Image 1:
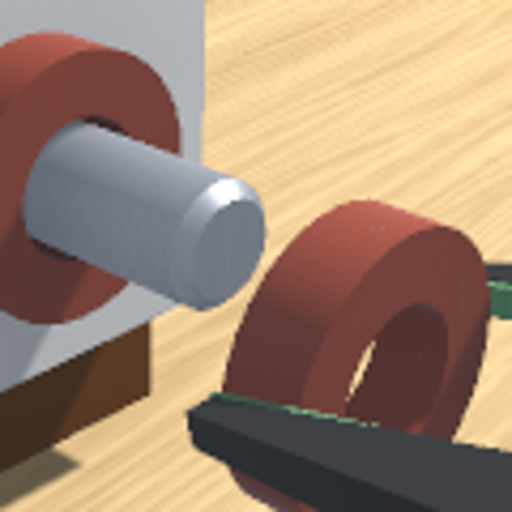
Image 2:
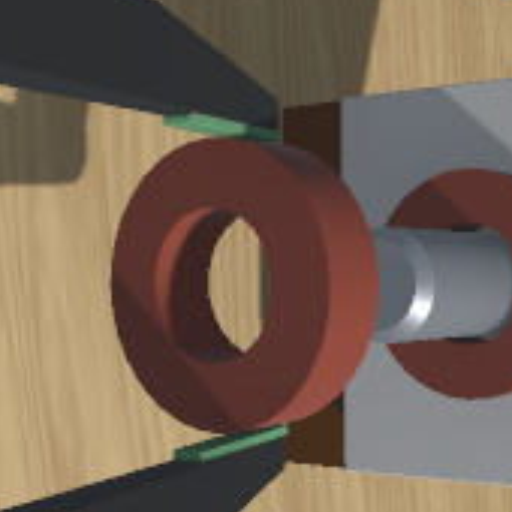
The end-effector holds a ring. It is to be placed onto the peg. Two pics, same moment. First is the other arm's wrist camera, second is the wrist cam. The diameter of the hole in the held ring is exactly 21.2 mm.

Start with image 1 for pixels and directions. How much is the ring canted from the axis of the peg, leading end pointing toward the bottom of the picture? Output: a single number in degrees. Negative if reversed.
+1
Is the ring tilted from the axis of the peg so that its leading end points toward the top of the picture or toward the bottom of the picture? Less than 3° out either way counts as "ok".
ok
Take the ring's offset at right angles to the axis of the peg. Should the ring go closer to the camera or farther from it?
Closer
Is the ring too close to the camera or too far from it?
Too far
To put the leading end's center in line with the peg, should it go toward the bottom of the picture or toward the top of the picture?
up
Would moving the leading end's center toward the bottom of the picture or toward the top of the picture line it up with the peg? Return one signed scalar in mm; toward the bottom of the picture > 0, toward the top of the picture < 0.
-7.2
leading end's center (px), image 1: (325, 353)
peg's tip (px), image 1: (230, 250)
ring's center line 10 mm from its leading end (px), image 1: (390, 382)
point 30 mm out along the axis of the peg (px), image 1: (420, 329)
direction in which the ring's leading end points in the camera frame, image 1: [-0.74, -0.35, 0.57]
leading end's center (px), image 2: (263, 283)
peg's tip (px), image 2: (376, 285)
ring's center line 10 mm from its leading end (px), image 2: (216, 285)
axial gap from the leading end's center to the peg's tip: 16.5 mm
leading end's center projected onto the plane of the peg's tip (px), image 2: (331, 283)
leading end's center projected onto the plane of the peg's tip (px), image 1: (227, 310)
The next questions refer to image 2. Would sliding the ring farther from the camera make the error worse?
Yes
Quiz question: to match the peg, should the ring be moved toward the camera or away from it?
Toward it
